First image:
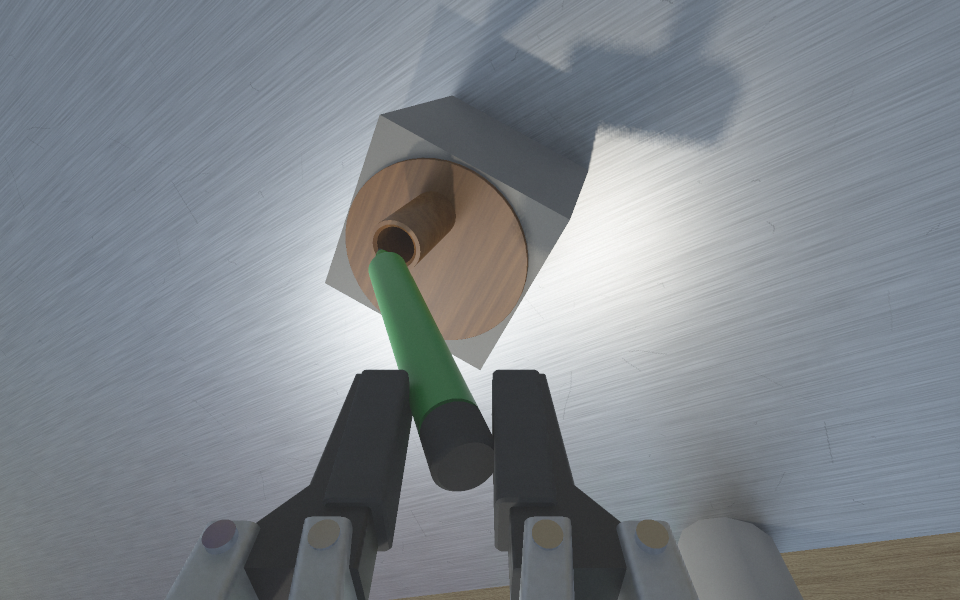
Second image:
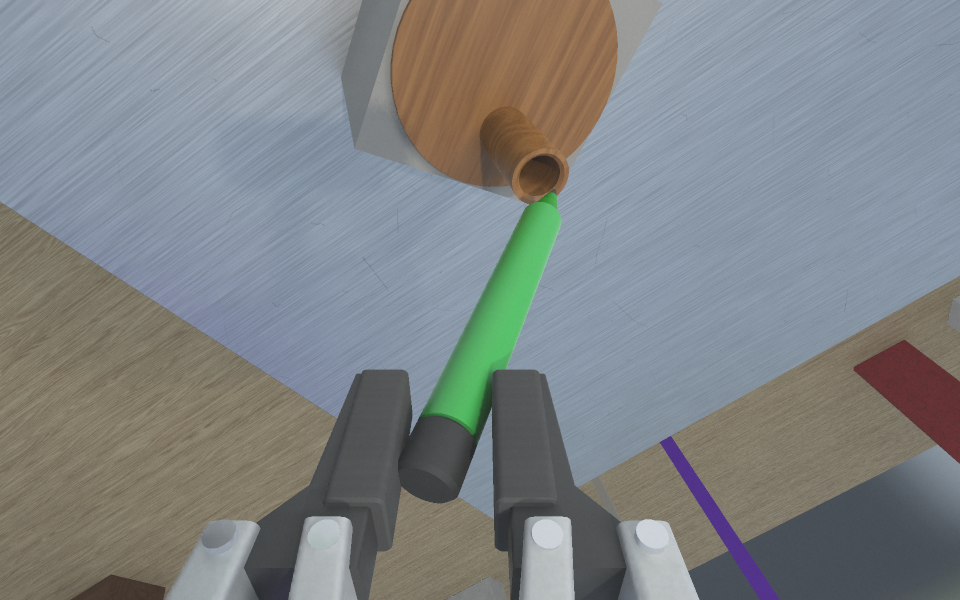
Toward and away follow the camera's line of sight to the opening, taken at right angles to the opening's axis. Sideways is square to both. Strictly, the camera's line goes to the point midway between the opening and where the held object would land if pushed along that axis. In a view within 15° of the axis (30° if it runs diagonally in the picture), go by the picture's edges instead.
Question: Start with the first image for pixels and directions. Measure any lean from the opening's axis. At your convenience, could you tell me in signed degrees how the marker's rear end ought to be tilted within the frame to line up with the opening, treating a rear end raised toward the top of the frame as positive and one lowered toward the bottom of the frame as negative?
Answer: +20°
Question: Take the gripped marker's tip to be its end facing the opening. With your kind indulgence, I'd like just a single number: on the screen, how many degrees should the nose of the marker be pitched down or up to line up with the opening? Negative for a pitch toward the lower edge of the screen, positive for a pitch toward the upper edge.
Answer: -20°
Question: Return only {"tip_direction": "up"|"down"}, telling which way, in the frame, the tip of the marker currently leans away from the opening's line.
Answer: {"tip_direction": "up"}
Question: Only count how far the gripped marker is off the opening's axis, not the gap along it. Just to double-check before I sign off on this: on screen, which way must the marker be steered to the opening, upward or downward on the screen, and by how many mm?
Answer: Downward, 2.6 mm
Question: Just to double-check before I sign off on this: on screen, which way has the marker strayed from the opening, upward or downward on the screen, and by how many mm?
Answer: Upward, 2.6 mm
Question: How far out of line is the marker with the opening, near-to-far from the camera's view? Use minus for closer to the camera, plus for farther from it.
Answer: +0.8 mm
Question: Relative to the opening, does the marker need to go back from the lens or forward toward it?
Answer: Forward toward the lens, 0.8 mm.
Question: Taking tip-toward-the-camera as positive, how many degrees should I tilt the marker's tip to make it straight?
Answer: 27 degrees
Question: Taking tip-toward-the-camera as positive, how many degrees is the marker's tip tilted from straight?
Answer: -27 degrees
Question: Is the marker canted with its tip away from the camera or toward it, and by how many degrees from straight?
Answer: Tip away from the camera, 27°
